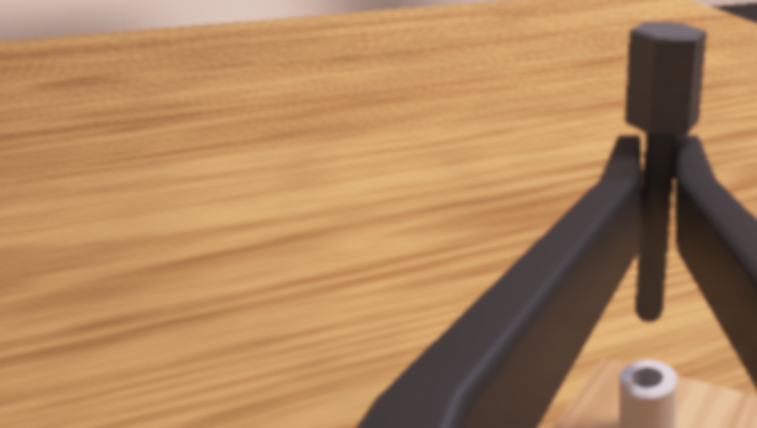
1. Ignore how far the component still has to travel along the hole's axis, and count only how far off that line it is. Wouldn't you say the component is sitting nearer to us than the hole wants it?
No

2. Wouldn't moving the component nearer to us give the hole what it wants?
Yes

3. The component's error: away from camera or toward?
Away from the camera.

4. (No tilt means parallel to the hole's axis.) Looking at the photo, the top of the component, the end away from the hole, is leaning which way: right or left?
right

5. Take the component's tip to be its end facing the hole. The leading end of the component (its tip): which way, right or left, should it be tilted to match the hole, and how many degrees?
Right, 4°

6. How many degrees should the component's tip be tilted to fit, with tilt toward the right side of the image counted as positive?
4°
